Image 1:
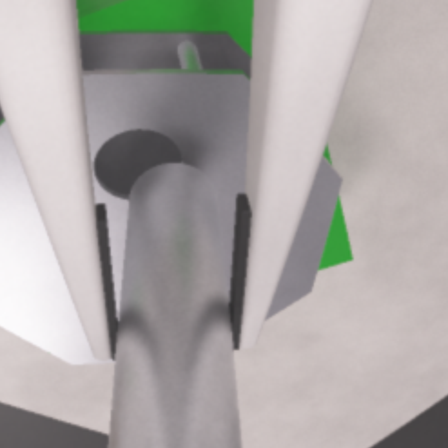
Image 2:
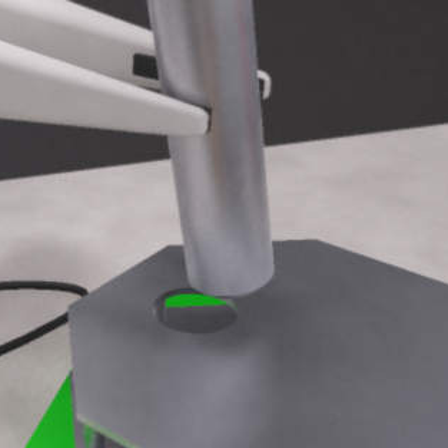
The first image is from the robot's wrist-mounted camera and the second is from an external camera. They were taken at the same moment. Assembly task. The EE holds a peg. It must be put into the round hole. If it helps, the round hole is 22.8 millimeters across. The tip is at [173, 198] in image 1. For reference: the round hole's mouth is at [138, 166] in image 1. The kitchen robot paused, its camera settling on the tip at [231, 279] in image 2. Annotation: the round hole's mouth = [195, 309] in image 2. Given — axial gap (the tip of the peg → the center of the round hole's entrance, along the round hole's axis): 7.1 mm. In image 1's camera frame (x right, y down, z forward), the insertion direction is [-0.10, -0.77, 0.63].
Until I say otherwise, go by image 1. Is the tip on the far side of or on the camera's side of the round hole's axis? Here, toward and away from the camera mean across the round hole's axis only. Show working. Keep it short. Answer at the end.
Image 1: tip at [173, 198], round hole at [138, 166]
Image 2: tip at [231, 279], round hole at [195, 309]
Let g be the gap along the axis, d the offset away from image 1's camera, and s the offset to the right in image 1
s ≈ 7.8 mm
In image 1 it looks 9.0 mm out along the axis: 0.6 g + 0.8 d - 0.03 s = 9.0
In image 2 it looks 8.4 mm out along the axis: 0.84 g - 0.23 d + 0.48 s = 8.4
Solving: g = 7.2 mm, d = 6.1 mm
Answer: far side
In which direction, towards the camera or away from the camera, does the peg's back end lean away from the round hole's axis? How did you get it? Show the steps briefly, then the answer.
If it were straight, the peg would be seen about 40° from end-on
It's seen about 31° from end-on
Its back end leans 40 - 31 = 9° towards the camera, so its tip points away from the camera
Answer: towards
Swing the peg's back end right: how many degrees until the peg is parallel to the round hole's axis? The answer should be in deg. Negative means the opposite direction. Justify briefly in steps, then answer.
Tip at [173, 198]
50 mm back along its center line: [174, 328]
If it were straight, that would be at [198, 352]
The difference has a component of 20.7 px left
At about 4.99 px/mm, that's 20.7 / 4.99 = 4.1 mm
Its back end leans asin(4.1 / 50) = 5° that way, so its tip points right
Answer: 5
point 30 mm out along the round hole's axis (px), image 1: [147, 245]
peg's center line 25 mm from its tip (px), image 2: [221, 193]
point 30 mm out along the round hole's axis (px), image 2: [202, 206]
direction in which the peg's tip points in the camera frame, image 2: [0.19, 0.82, 0.54]
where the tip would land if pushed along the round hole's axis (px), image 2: [229, 302]
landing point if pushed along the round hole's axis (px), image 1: [170, 181]
